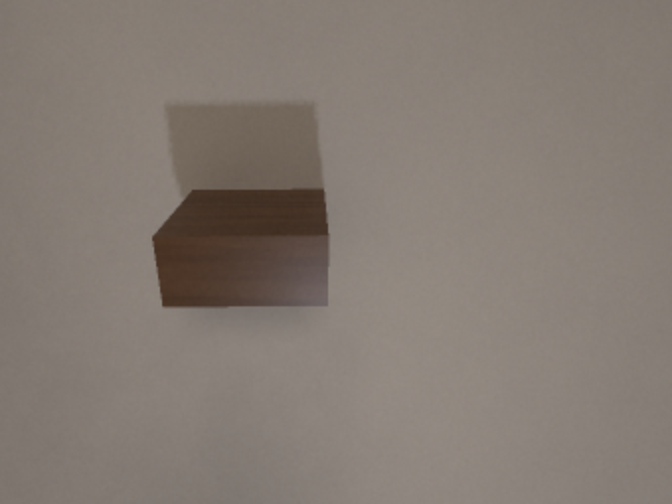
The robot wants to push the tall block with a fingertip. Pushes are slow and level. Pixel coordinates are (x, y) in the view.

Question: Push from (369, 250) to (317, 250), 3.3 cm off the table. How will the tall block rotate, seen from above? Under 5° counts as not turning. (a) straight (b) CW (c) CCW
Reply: a
